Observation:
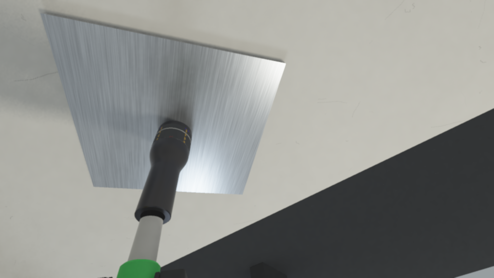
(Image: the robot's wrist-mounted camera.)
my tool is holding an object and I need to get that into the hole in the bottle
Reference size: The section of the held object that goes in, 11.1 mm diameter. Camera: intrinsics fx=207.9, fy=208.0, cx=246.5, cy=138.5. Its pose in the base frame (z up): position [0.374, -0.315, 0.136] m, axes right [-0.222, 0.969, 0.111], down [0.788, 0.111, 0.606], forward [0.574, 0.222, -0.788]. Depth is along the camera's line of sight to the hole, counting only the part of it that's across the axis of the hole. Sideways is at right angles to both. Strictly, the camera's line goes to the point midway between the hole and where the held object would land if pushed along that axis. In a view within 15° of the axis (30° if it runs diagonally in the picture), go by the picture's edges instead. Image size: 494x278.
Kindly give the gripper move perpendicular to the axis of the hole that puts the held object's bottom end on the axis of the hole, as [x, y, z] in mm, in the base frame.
[0.0, 0.0, 0.0]
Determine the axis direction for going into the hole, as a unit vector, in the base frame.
[0.00, 0.00, -1.00]
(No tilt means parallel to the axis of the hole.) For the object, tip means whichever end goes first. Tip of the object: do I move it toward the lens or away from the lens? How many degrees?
Away from the lens, 4°
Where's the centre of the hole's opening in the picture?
(152, 216)
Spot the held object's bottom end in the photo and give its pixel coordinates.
(151, 221)
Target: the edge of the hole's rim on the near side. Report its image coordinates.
(154, 210)
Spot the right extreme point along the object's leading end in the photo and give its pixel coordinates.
(163, 222)
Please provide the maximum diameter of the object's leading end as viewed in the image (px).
23 px
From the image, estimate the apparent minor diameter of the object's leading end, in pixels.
11 px
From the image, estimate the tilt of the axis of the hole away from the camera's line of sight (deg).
58°
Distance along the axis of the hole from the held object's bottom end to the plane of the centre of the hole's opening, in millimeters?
2.3 mm
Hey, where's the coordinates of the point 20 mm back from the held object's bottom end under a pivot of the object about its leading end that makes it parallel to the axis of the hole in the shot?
(139, 266)
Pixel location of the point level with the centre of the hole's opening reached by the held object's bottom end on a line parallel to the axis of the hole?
(152, 216)
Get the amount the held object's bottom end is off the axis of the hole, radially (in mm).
0.0 mm
